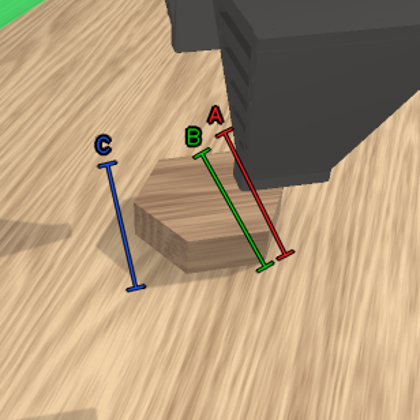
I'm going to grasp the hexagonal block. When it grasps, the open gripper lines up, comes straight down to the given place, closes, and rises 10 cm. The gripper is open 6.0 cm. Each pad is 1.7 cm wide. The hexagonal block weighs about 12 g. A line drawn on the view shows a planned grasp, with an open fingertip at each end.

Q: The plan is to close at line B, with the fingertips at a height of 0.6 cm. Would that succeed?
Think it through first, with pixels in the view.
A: Open fingertips: (201, 153) and (265, 266)
Way in: clear.
The fingers overlap it by 0.7 cm from their tips.
Width at the pads: 4.2 cm
Once gripped, the pads press on it head-on.
Weight: about 12 g
Center of mass: (209, 208), 0.7 cm horizontally from the middle of where it's gripped
The pads can hold that.
Answer: Yes.
